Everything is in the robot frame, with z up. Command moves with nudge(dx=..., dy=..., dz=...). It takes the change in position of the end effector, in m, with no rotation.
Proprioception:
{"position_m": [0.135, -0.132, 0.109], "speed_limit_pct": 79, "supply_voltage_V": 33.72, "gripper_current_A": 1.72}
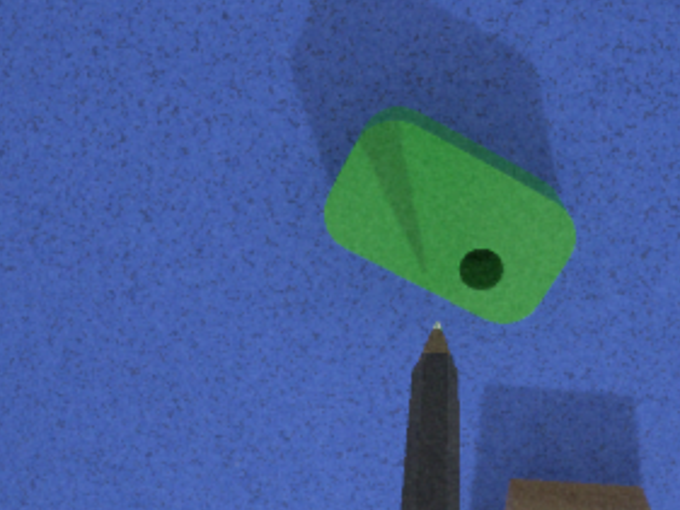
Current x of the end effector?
0.135 m

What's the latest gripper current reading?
1.72 A
